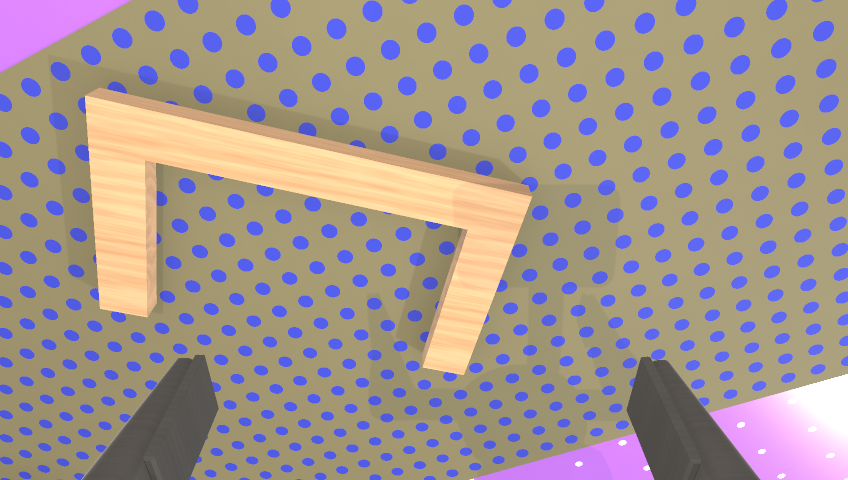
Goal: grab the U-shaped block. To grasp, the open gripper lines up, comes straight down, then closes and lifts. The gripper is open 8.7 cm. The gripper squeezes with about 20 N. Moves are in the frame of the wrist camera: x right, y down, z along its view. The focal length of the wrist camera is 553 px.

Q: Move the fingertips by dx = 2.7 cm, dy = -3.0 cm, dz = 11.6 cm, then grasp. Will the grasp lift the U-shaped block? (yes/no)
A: yes

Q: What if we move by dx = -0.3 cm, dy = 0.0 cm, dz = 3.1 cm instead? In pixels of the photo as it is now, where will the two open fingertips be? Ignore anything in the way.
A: (246, 351) and (576, 352)

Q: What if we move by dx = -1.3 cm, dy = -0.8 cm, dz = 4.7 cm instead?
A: (229, 313) and (528, 314)

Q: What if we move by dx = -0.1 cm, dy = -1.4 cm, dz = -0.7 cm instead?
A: (194, 320) and (640, 322)

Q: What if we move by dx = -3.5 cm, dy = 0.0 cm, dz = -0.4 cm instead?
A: (30, 386) and (467, 388)
